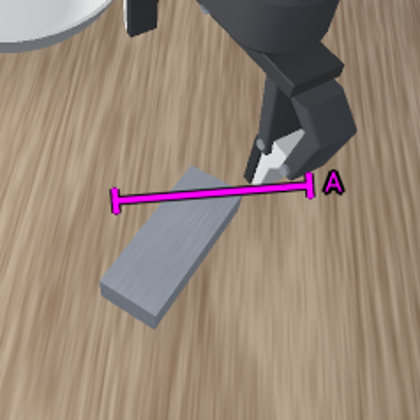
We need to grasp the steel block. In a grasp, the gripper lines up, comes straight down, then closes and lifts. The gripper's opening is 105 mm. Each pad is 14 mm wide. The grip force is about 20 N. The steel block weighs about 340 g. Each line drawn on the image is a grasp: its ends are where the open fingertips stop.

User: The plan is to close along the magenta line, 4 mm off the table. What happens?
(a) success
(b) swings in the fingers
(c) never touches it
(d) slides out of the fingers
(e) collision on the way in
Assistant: d
